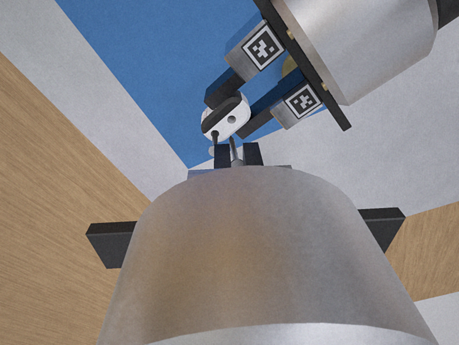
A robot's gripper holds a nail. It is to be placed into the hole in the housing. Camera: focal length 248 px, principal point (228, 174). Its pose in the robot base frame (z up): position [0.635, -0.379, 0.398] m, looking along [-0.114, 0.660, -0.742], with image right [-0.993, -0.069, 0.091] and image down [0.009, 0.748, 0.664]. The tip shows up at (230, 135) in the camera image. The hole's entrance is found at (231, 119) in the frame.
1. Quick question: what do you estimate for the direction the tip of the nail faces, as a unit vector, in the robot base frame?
[0.02, 0.03, -1.00]
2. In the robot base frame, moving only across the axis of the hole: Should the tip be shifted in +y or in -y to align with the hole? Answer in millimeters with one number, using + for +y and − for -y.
-10
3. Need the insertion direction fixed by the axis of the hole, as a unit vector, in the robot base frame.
[-0.05, 0.05, -1.00]
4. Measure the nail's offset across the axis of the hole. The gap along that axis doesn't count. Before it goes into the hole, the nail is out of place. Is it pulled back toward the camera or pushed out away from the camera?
Pushed out
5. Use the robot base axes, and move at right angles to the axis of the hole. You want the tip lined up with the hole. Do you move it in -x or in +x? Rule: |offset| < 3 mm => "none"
none
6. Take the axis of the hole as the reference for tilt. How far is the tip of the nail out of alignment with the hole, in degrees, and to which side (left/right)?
3 degrees, left
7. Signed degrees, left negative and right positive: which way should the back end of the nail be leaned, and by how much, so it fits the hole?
-3°
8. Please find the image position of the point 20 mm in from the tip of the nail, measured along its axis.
(234, 153)
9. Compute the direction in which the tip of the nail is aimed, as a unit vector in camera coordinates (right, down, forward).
[-0.11, -0.64, 0.76]
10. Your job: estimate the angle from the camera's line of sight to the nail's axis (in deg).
32 deg
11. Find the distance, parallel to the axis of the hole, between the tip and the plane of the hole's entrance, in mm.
3 mm
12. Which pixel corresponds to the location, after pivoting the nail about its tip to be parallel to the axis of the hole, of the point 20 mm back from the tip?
(232, 152)
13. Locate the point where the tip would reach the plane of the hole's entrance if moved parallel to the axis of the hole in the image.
(230, 133)
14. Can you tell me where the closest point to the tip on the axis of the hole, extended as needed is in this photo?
(231, 121)
